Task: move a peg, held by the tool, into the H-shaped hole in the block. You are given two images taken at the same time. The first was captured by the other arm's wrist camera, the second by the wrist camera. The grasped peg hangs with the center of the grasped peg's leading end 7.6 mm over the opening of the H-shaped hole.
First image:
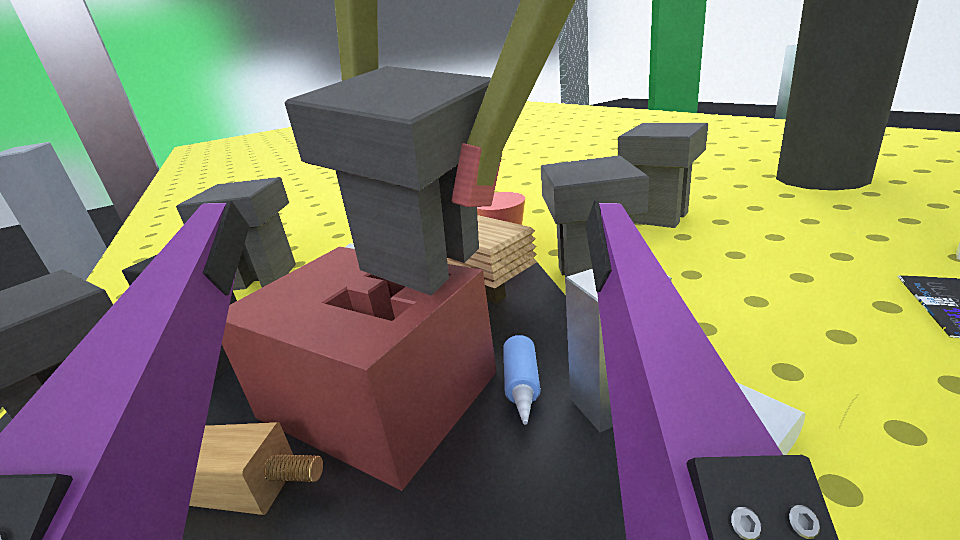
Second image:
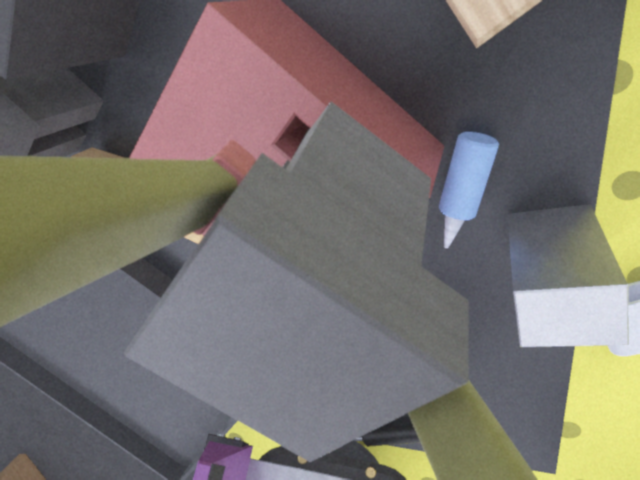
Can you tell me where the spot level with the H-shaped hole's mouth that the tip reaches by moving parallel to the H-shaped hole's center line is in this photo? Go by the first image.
[424, 273]

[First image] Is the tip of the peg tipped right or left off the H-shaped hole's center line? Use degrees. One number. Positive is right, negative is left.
-2.0

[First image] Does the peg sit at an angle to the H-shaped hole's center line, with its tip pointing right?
no

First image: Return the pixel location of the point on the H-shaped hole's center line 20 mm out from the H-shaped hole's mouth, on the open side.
[378, 248]

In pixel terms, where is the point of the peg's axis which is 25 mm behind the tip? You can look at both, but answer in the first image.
[414, 212]

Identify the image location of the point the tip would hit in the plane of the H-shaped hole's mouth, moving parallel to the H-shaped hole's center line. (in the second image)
[350, 174]

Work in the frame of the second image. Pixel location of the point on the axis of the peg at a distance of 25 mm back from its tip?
[328, 225]

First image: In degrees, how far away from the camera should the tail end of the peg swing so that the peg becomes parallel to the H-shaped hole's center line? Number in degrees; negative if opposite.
10.8

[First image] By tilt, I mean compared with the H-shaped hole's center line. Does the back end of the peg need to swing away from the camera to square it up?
Yes

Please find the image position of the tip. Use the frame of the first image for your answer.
[421, 259]

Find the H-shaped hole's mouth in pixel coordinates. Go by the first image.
[387, 288]

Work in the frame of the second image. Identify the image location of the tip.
[345, 181]

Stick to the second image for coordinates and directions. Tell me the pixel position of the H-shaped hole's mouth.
[306, 193]

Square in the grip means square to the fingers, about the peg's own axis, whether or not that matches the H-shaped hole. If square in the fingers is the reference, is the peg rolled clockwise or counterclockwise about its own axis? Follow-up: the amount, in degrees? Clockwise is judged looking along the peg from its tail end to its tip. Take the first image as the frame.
counterclockwise, 5.5 degrees

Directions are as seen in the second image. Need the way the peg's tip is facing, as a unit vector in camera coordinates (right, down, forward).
[0.24, -0.61, 0.76]

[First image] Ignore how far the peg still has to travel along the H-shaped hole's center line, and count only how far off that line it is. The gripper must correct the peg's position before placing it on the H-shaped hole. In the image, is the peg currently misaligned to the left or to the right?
To the right

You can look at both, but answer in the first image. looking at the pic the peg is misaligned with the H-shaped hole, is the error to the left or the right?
to the right

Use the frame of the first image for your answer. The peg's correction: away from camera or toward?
Toward the camera.

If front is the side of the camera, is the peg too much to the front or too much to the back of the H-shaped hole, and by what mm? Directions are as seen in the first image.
Too much to the back, 7.0 mm.

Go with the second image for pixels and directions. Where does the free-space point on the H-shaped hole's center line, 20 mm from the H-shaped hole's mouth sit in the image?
[287, 215]

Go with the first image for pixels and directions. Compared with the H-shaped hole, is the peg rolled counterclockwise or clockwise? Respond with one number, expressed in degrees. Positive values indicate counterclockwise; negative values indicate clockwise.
0.2

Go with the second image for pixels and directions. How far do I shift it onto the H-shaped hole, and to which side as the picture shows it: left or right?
16.5 mm to the left

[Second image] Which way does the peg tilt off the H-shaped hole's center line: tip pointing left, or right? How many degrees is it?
left, 3.5 degrees

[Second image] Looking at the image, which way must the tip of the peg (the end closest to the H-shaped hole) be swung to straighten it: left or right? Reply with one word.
right

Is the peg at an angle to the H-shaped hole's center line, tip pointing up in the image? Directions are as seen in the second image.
yes
